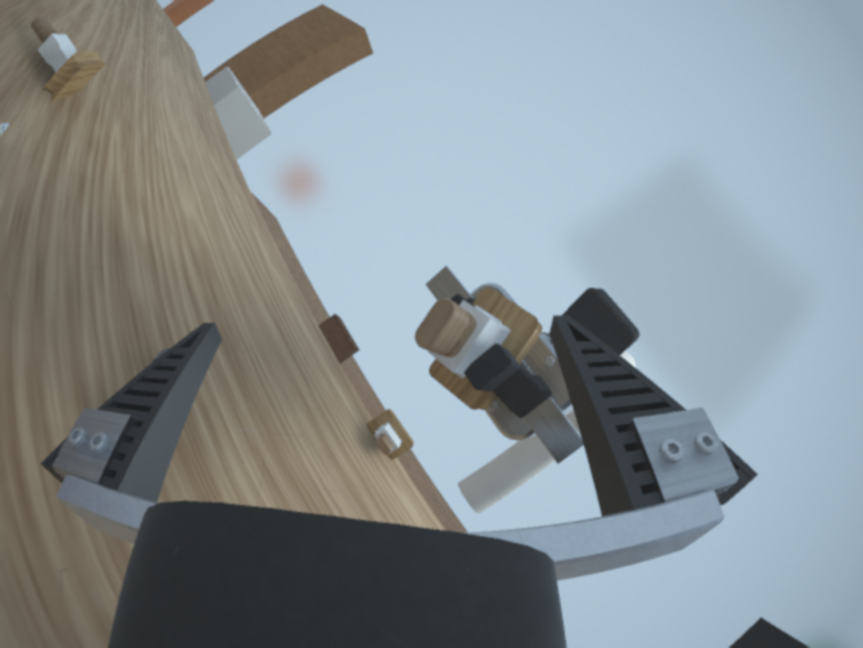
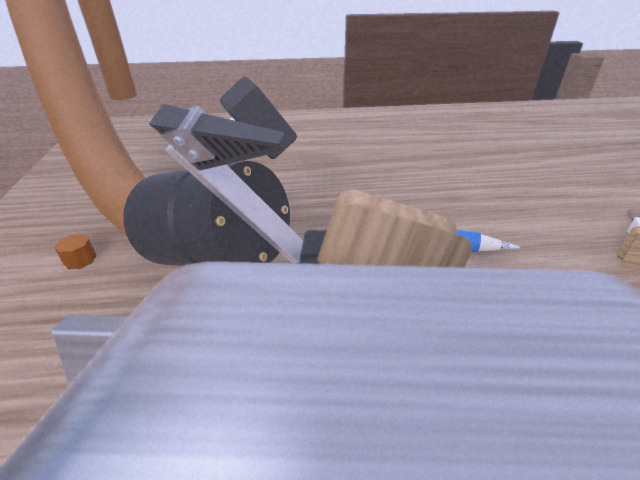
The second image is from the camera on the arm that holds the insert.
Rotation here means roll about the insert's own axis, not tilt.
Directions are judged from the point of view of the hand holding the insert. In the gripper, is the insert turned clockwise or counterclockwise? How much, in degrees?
clockwise, 16.2°

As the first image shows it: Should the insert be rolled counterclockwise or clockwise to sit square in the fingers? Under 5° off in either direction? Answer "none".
clockwise

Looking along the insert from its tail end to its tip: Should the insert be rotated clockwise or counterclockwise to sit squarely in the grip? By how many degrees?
counterclockwise, 16.2°
